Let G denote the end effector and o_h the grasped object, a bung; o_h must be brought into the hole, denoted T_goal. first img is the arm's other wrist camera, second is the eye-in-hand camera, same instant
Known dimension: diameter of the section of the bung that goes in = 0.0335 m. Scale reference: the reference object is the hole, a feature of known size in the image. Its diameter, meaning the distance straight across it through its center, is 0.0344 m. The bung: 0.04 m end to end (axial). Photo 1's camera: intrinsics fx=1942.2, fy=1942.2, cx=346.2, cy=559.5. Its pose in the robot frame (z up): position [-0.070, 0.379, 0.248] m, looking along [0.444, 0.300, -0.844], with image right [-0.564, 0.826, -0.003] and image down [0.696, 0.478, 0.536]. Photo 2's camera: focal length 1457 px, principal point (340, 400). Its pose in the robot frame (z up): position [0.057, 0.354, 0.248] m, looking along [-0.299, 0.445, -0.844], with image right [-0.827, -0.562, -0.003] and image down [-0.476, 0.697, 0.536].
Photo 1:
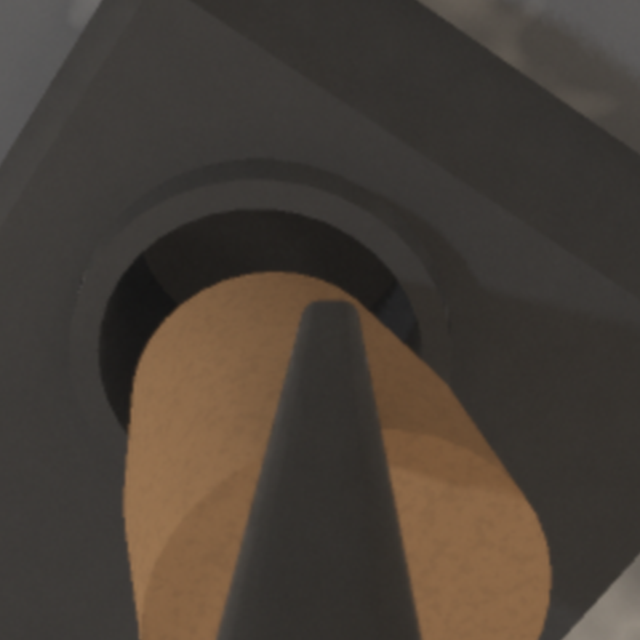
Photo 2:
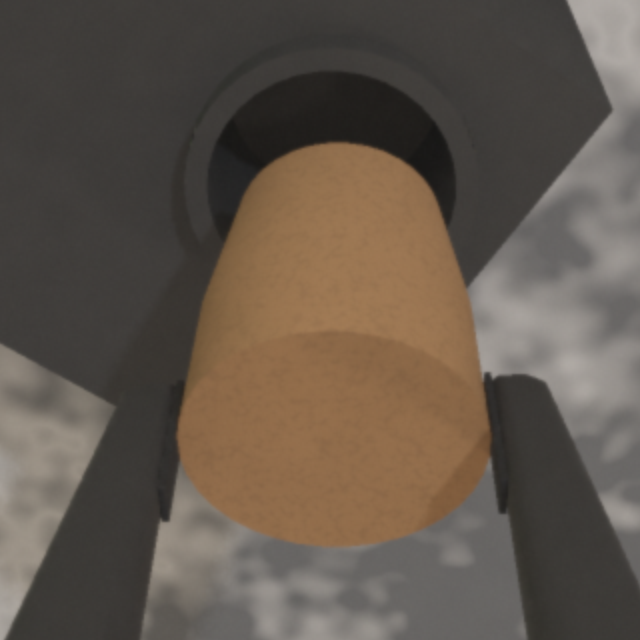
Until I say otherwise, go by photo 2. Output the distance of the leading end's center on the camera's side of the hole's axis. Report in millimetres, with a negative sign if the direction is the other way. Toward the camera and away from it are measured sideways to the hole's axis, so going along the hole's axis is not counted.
-0.8
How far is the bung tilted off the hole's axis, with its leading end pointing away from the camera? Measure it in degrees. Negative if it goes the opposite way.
-13
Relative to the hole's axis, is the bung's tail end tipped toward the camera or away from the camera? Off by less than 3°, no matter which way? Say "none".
away
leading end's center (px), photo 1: (264, 394)
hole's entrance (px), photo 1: (260, 361)
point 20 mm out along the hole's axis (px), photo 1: (252, 453)
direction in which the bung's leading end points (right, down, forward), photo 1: [-0.21, -0.53, 0.82]
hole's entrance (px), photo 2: (331, 191)
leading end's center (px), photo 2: (339, 227)
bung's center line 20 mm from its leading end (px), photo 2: (336, 329)
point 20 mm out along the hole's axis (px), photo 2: (330, 257)
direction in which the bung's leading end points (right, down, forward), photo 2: [0.02, -0.71, 0.71]
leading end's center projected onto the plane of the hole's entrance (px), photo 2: (339, 196)
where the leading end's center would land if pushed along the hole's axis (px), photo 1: (268, 352)
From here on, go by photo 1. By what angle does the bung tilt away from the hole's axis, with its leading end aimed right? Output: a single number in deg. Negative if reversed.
-13
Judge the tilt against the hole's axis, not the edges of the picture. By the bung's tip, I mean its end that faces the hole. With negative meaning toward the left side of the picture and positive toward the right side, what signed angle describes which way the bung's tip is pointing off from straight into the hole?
-13°
